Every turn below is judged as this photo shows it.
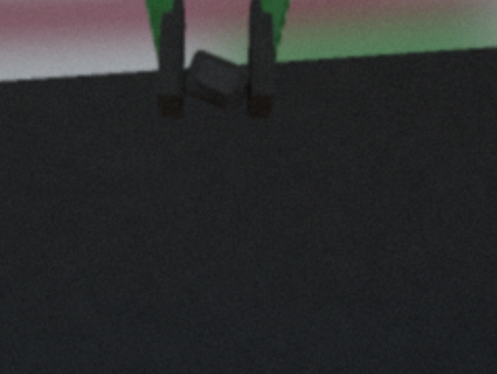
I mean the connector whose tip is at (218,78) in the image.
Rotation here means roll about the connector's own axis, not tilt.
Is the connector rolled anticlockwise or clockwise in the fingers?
Clockwise
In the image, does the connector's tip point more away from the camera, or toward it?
Toward
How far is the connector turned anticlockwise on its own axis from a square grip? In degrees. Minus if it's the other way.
-21
